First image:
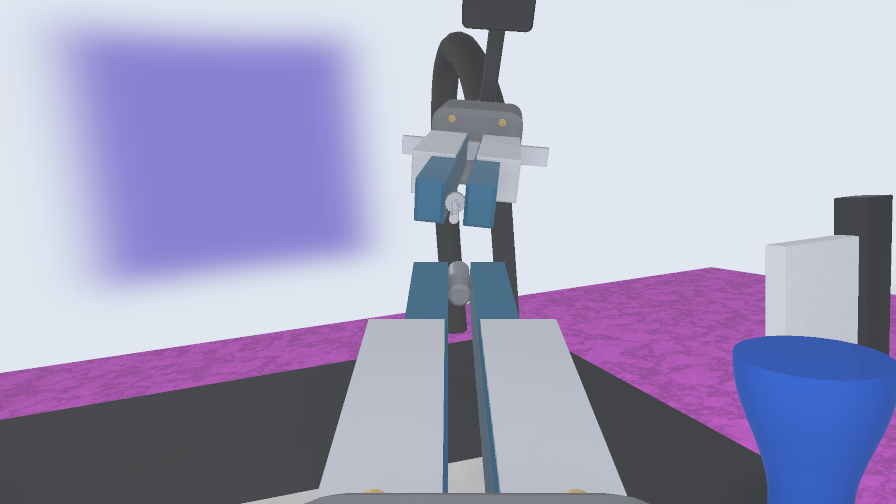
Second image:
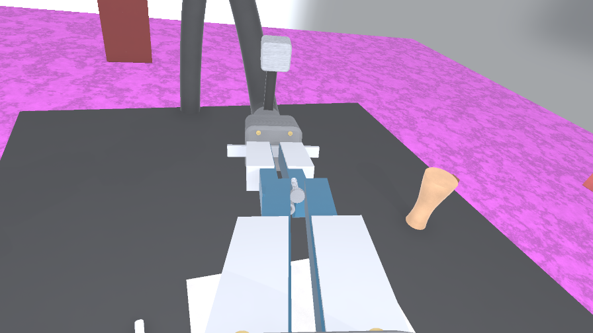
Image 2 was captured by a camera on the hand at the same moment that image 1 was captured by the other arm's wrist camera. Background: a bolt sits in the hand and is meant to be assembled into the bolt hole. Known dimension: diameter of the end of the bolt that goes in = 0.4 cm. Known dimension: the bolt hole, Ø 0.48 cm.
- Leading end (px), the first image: [453, 219]
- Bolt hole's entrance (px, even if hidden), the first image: [458, 270]
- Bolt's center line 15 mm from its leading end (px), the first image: [454, 208]
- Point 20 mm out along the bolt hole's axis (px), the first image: [457, 253]
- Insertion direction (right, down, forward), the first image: [0.00, 0.38, -0.93]
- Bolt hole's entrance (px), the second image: [288, 209]
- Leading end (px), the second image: [293, 180]
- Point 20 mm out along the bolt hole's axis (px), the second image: [292, 224]
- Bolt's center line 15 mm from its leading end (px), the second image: [295, 189]
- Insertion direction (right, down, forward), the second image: [-0.14, -0.38, 0.91]
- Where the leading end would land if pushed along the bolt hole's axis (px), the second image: [293, 180]
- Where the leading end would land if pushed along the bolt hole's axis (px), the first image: [453, 219]
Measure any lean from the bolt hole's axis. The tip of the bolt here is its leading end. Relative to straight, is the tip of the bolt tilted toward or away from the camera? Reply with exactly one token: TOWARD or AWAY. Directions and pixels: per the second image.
AWAY
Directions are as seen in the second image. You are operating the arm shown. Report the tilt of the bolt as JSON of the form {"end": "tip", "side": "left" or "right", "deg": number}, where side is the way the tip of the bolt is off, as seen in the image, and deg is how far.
{"end": "tip", "side": "right", "deg": 2}
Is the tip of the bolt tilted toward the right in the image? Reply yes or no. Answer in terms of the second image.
yes
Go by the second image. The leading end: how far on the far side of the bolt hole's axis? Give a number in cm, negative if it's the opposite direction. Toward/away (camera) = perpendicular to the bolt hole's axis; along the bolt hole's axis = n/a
-2.15
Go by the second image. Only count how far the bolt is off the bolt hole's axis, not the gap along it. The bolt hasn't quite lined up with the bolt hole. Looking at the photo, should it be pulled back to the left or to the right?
It should be pulled back to the left.
